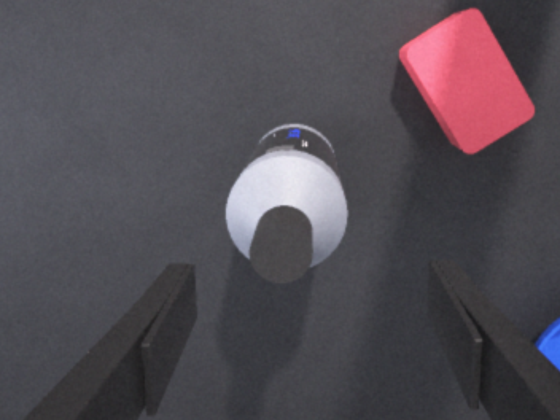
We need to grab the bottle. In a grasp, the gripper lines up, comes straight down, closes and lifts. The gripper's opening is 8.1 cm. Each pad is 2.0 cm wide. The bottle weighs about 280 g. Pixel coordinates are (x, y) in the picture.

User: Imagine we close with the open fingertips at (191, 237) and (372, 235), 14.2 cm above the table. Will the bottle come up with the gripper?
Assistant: Yes
